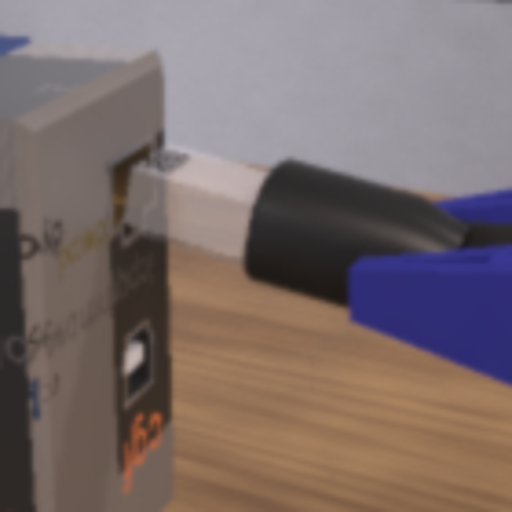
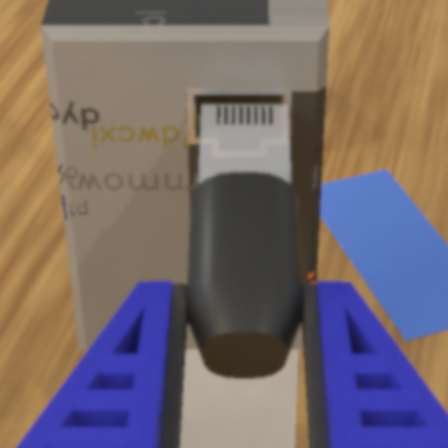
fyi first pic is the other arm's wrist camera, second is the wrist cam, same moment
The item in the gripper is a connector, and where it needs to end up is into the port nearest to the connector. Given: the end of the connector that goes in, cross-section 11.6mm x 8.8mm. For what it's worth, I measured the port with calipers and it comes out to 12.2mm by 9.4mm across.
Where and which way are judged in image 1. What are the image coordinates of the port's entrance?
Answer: (132, 183)
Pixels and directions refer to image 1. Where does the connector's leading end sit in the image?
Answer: (144, 182)
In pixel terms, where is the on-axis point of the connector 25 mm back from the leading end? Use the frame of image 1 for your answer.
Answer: (348, 241)
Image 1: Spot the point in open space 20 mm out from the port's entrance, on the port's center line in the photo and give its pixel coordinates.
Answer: (297, 197)
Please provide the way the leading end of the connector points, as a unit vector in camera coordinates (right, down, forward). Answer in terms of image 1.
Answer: [-0.93, -0.28, 0.25]
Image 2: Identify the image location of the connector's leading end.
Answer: (244, 121)
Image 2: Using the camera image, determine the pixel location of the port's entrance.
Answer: (238, 116)
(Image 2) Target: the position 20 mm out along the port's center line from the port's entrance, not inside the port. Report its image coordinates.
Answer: (238, 206)
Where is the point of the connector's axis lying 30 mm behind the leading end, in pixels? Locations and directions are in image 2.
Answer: (244, 301)
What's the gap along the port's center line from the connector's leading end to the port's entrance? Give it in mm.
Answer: 1.2 mm
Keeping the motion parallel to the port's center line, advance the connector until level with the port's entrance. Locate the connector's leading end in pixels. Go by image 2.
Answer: (244, 116)
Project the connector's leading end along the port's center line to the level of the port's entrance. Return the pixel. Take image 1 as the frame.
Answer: (135, 181)
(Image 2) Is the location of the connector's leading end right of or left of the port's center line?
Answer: right
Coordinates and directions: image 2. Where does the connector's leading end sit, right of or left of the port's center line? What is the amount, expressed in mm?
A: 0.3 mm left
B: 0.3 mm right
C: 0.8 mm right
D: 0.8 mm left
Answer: C
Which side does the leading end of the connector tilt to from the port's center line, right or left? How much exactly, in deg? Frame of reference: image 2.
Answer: 0 deg
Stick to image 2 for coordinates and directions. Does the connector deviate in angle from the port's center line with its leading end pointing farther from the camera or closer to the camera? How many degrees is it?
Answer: closer, 11 deg
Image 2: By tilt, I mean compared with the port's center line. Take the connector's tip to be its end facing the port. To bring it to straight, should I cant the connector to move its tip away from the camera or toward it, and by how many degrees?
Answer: Tip away from the camera, 11°
